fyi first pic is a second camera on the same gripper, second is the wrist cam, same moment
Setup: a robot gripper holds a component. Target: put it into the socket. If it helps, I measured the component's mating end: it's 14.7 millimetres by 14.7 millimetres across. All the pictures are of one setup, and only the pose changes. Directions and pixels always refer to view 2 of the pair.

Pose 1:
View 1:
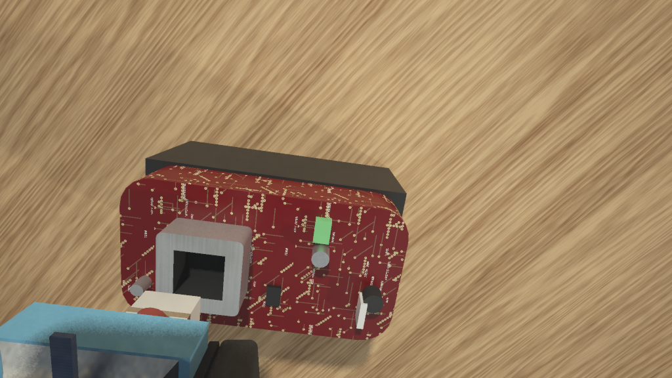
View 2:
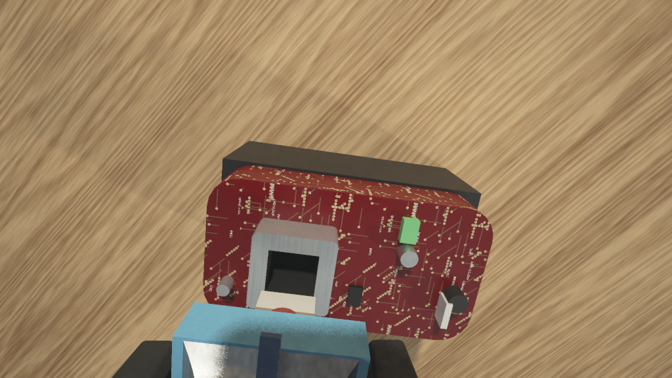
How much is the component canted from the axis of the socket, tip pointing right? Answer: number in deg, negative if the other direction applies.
0
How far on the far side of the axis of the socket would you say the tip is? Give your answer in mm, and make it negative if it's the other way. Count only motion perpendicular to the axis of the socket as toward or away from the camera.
-0.2
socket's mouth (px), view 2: [291, 275]
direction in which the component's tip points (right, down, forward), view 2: [-0.01, -0.27, 0.96]

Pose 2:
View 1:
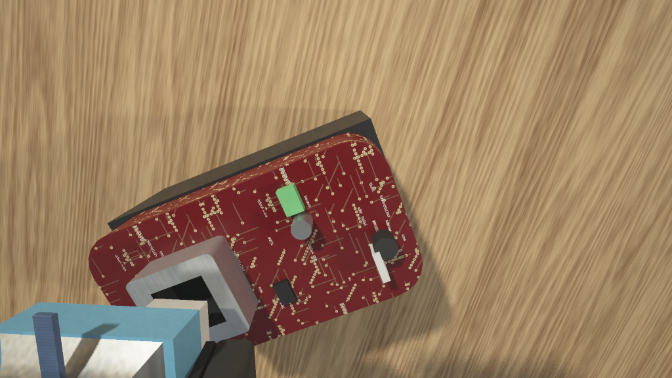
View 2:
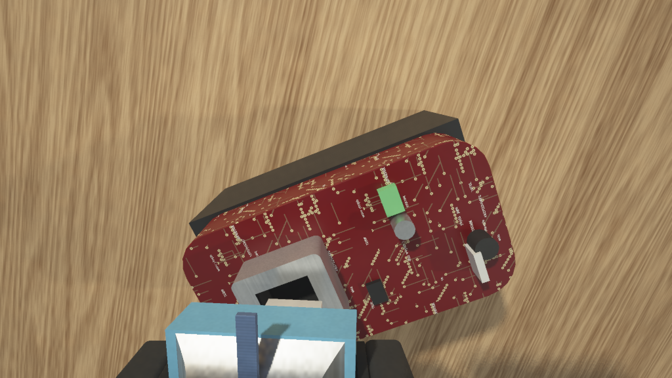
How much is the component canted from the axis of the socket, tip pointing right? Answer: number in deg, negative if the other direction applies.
6
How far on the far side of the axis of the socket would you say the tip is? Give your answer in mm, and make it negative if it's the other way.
-1.2
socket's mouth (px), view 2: [292, 308]
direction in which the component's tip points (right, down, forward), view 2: [0.08, -0.17, 0.98]
